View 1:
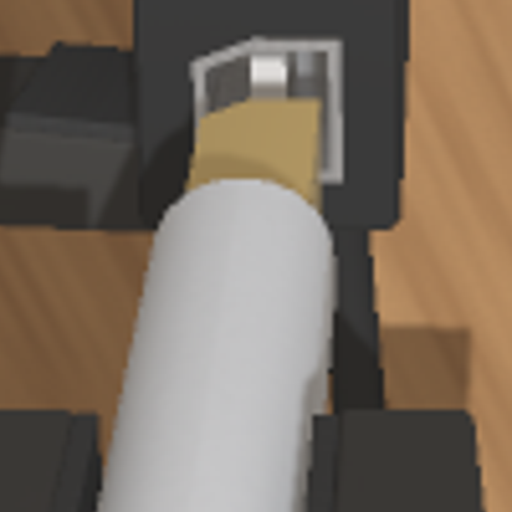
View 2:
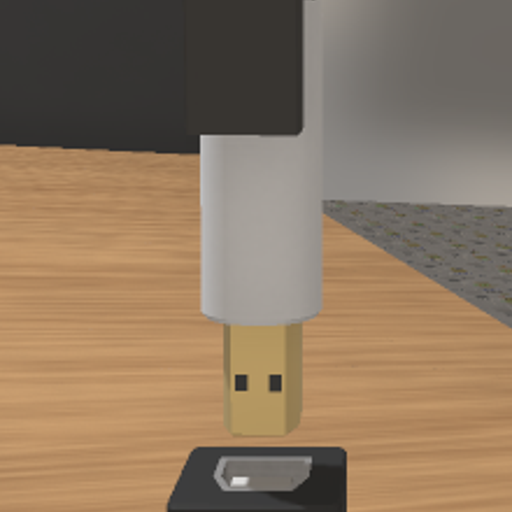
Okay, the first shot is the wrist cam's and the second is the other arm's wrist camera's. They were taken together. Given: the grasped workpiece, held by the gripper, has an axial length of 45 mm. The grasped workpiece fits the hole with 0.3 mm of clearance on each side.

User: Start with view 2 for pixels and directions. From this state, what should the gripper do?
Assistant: It's lined up and straight, so slide it straight in.
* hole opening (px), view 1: (267, 111)
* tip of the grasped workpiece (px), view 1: (261, 156)
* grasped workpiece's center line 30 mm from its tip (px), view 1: (213, 484)
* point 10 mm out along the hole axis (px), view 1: (255, 199)
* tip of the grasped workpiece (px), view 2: (262, 425)
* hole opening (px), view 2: (262, 473)
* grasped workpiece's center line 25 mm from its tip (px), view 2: (261, 191)
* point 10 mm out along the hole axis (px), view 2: (261, 381)
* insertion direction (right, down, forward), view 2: [-0.01, 1.00, 0.09]
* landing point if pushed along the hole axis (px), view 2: (262, 473)
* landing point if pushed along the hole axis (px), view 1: (267, 111)
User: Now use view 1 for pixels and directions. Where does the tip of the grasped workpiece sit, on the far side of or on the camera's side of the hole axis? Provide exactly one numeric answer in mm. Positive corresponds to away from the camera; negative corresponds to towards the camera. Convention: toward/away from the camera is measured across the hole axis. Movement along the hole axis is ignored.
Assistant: 0.0
